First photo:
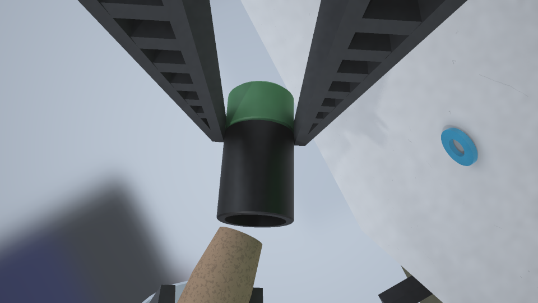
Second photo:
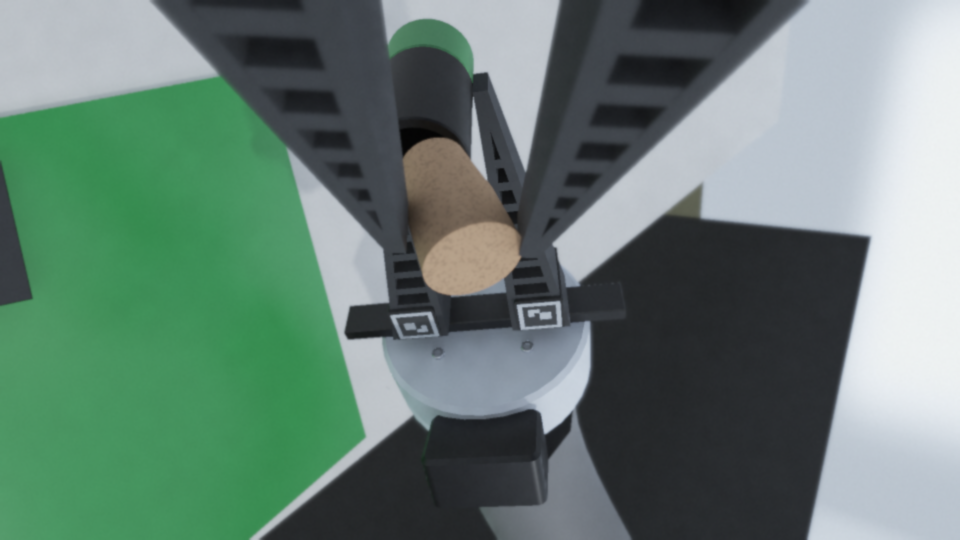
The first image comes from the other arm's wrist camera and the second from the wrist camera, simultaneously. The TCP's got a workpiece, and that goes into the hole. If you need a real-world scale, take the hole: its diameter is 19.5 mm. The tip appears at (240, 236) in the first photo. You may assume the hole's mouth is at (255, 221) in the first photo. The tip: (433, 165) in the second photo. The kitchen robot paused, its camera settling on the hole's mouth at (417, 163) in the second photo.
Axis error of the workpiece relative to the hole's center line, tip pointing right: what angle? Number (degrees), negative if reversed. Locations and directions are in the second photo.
-19
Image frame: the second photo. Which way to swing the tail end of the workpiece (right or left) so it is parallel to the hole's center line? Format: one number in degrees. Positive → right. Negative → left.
-19
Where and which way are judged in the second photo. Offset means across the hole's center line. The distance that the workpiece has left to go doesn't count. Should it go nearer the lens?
No
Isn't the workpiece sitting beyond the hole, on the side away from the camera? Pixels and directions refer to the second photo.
No
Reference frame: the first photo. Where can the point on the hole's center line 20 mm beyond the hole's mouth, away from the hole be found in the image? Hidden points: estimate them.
(252, 290)
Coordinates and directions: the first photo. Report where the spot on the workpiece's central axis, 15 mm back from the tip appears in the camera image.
(221, 284)
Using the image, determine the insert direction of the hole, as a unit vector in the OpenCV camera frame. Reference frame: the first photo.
[0.03, -0.92, 0.39]
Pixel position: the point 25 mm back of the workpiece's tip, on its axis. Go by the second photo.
(468, 247)
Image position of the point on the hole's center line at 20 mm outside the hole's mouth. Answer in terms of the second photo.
(409, 225)
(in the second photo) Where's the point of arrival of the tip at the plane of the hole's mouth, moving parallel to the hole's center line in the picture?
(434, 152)
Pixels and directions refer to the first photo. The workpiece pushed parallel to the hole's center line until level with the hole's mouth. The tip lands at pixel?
(241, 221)
